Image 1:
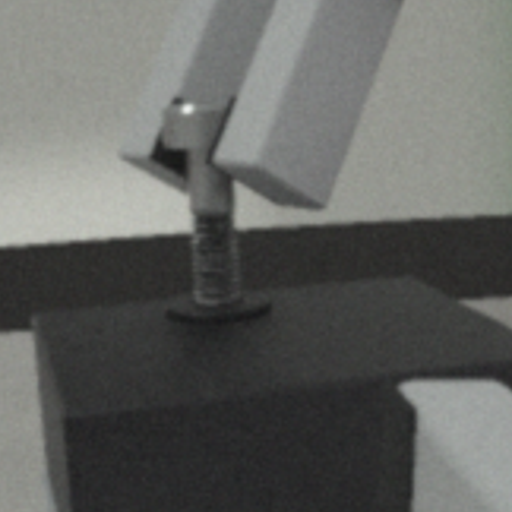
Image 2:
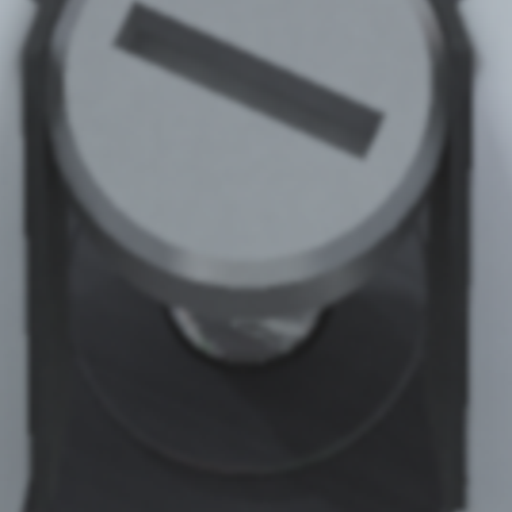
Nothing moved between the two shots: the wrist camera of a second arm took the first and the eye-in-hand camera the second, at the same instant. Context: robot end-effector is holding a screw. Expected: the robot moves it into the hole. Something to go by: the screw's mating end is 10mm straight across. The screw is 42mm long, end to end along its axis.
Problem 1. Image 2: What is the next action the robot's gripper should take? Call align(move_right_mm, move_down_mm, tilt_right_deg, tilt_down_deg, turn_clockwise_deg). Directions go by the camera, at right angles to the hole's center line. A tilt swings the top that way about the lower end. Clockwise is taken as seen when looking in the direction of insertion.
align(0.1, 0.1, 0, 0, 0)
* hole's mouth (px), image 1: (218, 301)
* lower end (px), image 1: (218, 300)
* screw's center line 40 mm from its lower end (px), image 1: (207, 114)
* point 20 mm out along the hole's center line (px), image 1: (212, 209)
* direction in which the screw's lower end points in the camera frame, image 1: [0.06, 0.96, 0.28]
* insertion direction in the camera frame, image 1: [0.06, 0.96, 0.28]
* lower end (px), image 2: (246, 285)
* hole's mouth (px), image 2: (247, 286)
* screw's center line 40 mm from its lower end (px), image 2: (248, 94)
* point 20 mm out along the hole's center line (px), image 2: (247, 204)
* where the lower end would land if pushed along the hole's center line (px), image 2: (246, 285)
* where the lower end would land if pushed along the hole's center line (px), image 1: (218, 301)
